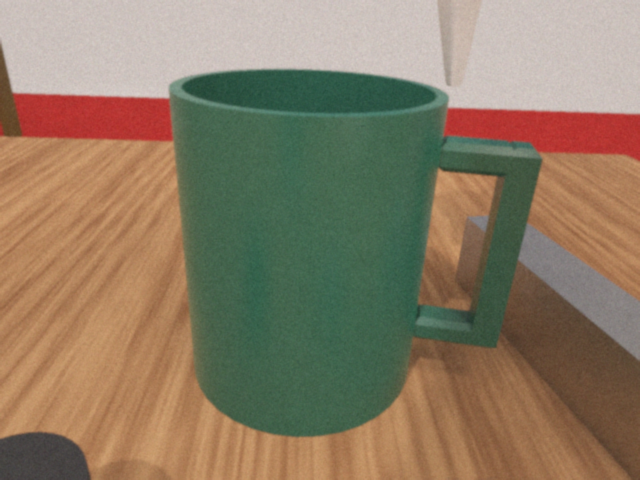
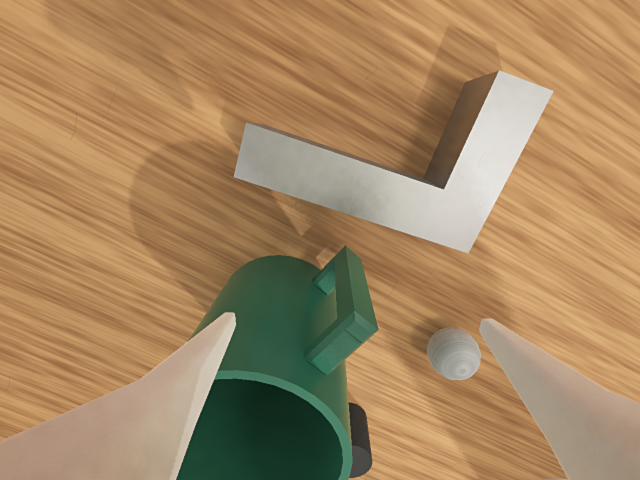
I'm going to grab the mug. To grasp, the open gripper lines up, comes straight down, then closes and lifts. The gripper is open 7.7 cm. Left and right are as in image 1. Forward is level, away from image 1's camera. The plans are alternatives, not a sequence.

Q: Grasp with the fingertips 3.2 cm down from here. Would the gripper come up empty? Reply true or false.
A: true

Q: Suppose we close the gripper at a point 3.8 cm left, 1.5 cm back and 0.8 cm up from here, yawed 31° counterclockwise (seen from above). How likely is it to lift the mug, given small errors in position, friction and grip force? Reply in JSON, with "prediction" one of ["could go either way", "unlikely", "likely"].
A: {"prediction": "unlikely"}

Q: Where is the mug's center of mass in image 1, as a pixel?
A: [322, 257]

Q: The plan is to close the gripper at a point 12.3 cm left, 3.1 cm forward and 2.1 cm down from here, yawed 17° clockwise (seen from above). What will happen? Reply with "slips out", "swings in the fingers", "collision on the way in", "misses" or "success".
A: collision on the way in

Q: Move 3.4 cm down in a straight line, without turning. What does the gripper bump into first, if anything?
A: Nothing

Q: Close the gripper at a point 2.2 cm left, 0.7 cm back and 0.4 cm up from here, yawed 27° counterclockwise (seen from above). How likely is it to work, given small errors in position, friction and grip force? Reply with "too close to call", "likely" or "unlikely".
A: unlikely

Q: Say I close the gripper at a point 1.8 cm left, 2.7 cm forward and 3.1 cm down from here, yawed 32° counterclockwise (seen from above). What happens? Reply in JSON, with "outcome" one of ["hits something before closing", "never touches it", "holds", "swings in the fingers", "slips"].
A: {"outcome": "hits something before closing"}
